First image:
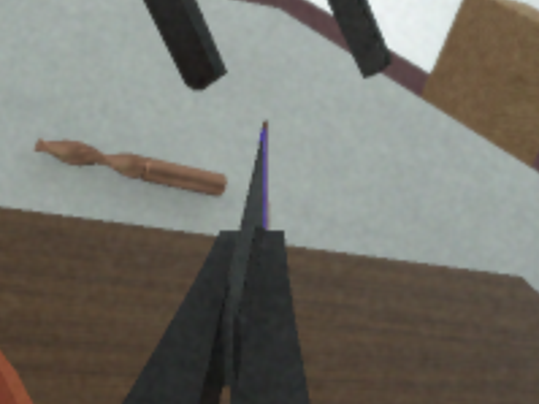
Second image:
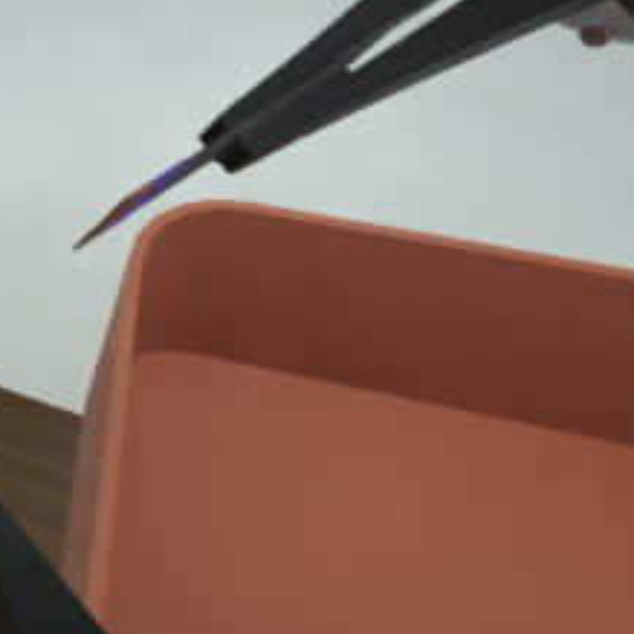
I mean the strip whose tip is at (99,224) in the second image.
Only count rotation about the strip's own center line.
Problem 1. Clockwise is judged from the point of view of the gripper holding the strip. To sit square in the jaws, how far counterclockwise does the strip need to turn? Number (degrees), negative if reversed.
0.0
